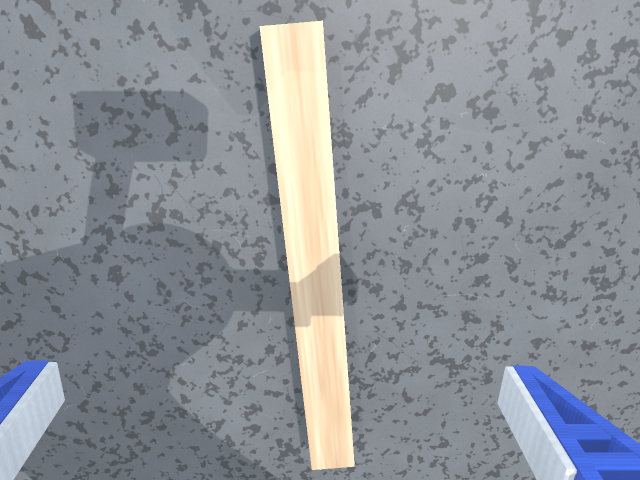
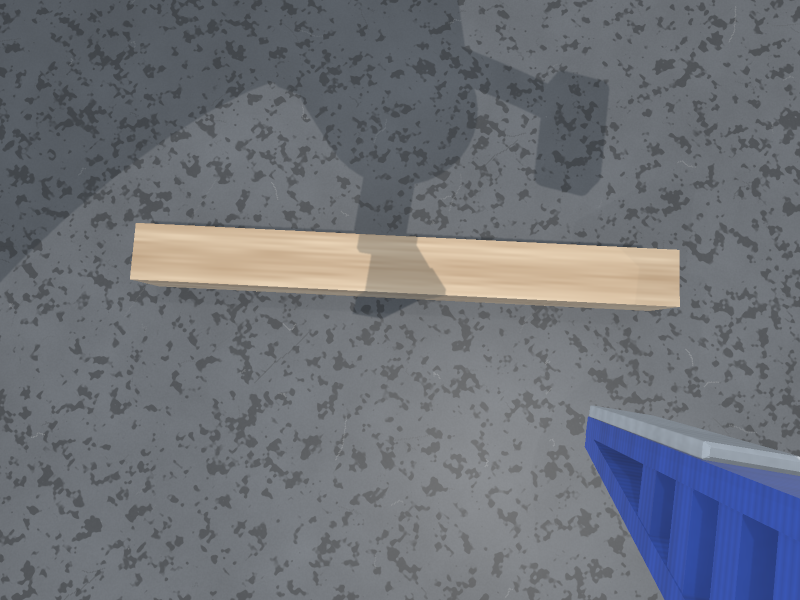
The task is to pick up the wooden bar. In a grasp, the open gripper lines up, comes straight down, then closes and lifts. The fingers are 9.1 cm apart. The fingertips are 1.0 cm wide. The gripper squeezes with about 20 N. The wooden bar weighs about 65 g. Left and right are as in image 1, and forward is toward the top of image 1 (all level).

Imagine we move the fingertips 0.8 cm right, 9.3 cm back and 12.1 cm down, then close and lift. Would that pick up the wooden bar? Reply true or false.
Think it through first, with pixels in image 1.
Open fingertips: [224, 374] and [404, 376]
Their height above the table: 1.1 cm
Way in: clear.
The fingers overlap it by 1.1 cm from their tips.
Width at the pads: 2.3 cm
Once gripped, the pads press on it about 5° from head-on.
Weight: about 65 g
Center of mass: [315, 277], 5.6 cm horizontally from the middle of where it's gripped
The pads can hold that.
Answer: true

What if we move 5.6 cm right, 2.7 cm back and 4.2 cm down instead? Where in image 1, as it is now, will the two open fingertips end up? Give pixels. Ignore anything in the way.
[327, 360] and [617, 363]

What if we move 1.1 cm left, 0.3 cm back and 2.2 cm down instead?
[61, 331] and [425, 336]

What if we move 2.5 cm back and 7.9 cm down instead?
[171, 295] and [415, 299]
